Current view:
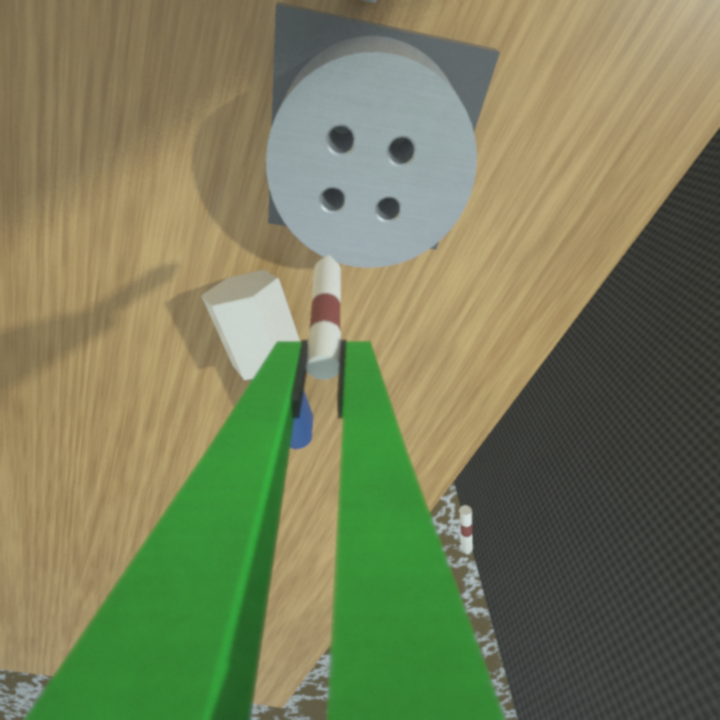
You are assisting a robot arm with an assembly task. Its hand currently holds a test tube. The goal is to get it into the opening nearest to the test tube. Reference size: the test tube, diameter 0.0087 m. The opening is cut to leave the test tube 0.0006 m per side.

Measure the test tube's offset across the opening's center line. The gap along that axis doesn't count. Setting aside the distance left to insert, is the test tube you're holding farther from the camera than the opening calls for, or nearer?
Farther

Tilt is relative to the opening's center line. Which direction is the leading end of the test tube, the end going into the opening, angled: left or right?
left

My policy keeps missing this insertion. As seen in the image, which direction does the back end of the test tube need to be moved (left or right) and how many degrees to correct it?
Left, 2 degrees

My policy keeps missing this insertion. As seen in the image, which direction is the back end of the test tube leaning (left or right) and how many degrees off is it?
Right, 2 degrees
